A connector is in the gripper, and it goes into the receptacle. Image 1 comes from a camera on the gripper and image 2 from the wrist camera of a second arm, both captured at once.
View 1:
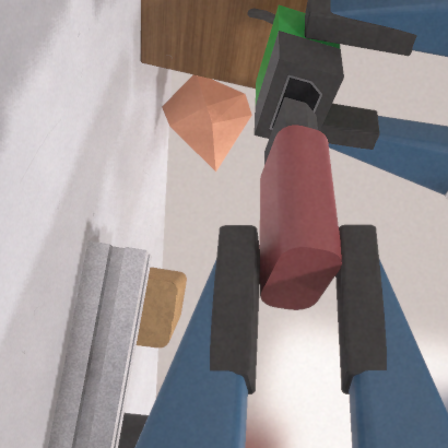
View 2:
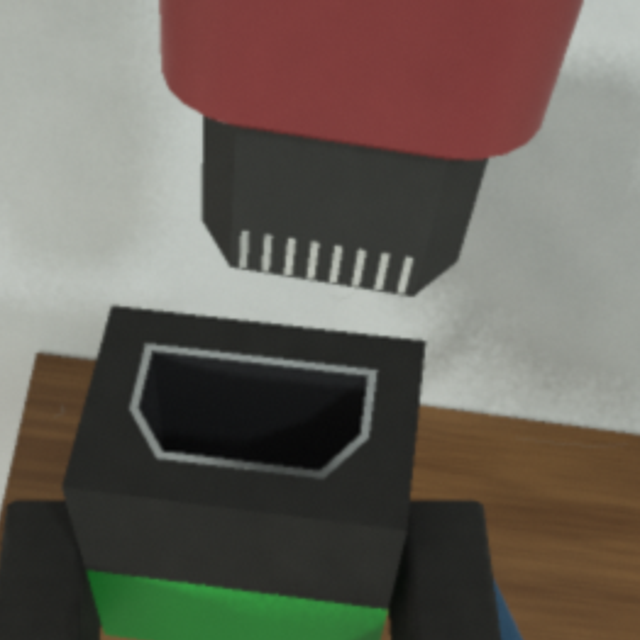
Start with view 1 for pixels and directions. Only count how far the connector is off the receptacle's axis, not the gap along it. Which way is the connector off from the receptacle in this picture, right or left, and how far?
Left, 2 mm
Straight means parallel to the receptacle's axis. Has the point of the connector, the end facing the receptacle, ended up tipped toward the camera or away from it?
Away from it
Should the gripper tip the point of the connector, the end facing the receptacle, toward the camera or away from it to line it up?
Toward the camera
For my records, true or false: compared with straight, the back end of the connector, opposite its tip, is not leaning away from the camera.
True
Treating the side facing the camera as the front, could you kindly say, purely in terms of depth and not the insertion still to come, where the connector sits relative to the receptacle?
In front of it
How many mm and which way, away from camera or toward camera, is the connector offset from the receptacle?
6 mm toward the camera.
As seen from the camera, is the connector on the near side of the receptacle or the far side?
near
